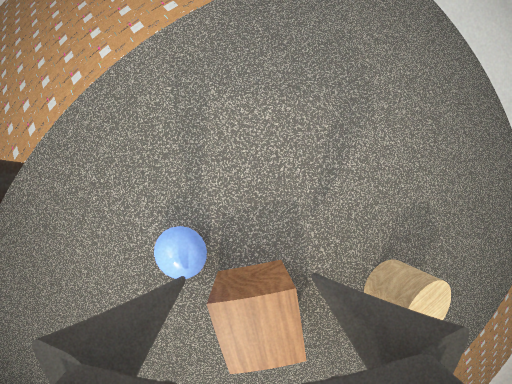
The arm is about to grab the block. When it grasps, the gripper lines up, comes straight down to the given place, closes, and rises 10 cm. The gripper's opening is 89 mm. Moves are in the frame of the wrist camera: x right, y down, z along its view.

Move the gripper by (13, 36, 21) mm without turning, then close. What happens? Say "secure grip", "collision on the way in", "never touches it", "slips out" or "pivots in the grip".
secure grip
